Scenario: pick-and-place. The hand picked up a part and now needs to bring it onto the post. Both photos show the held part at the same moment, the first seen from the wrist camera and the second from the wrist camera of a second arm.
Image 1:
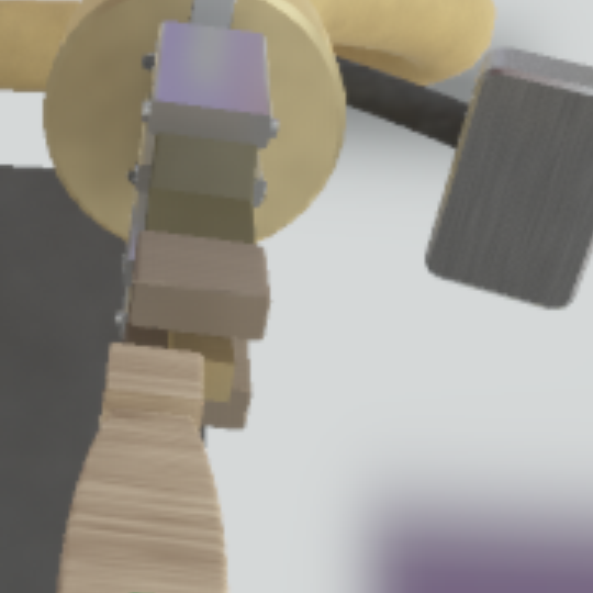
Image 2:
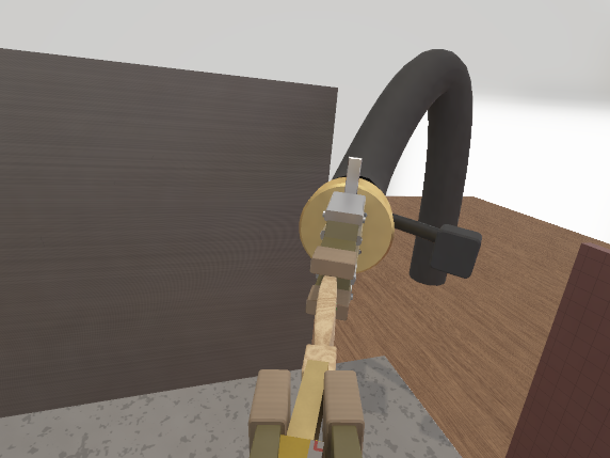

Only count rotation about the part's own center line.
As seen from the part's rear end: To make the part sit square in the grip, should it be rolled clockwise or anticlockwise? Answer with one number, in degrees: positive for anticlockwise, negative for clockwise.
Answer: +4

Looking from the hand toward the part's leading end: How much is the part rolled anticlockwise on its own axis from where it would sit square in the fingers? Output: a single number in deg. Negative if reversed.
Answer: -4

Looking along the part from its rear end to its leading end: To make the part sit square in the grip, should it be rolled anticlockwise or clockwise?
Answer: Anticlockwise

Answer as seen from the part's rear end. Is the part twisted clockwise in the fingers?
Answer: Yes
